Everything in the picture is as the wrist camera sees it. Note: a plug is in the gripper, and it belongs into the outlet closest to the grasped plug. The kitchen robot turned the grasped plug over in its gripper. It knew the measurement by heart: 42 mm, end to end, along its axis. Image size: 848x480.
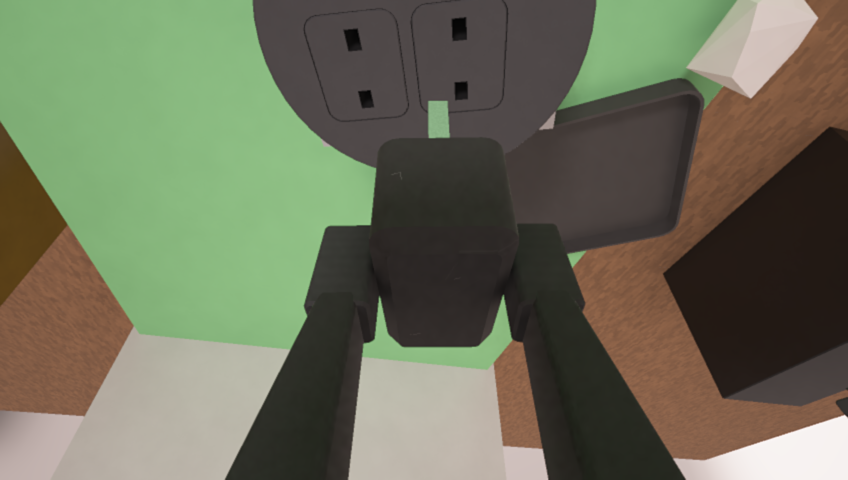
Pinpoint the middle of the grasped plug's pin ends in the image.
(436, 151)
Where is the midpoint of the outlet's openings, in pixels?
(460, 61)
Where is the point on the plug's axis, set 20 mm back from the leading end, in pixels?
(438, 215)
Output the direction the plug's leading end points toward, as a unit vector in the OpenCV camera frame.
[0.00, -0.80, 0.59]
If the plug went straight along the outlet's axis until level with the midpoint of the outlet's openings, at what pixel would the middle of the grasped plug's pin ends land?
(434, 41)
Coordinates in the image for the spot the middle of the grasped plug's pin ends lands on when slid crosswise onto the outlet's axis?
(473, 174)
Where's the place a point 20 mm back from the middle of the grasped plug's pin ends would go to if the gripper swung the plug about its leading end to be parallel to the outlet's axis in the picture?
(438, 209)
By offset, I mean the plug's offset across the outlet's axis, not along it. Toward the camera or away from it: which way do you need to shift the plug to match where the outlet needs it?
Away
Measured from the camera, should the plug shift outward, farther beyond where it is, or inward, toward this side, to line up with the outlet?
Outward
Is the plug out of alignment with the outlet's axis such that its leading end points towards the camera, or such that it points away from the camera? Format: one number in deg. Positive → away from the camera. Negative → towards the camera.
-5
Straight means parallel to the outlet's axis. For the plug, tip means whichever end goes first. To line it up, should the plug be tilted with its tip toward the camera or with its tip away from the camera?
Tilt it 5° with its tip away from the camera.
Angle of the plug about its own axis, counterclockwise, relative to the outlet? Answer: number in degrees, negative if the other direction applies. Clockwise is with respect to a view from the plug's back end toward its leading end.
-5
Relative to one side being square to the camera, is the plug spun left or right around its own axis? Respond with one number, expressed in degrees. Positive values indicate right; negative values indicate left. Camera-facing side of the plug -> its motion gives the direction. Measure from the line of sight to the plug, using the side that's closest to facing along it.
2
